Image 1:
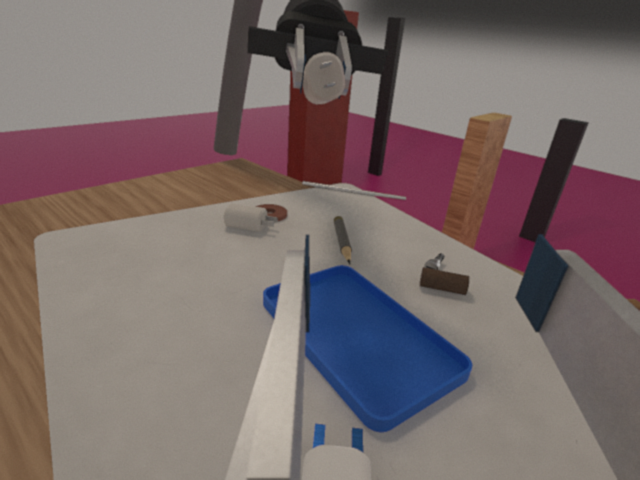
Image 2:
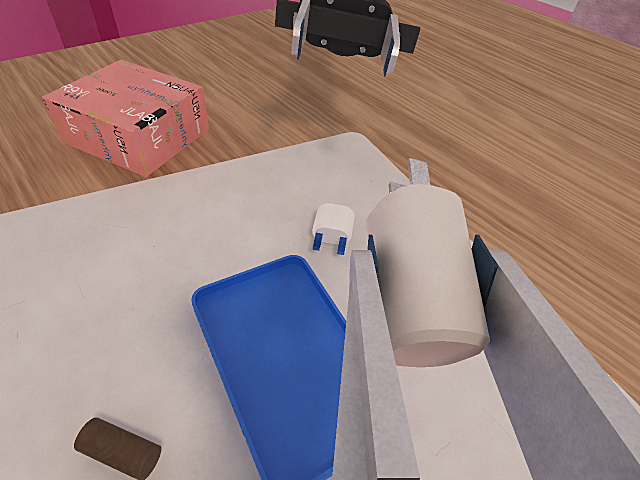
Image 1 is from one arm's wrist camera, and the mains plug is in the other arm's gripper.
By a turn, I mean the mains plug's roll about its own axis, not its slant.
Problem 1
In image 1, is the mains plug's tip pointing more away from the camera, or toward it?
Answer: toward
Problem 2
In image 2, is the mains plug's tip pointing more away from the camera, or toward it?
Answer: away
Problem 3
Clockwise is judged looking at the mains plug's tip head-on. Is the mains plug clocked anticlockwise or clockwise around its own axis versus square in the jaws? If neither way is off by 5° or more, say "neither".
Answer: anticlockwise
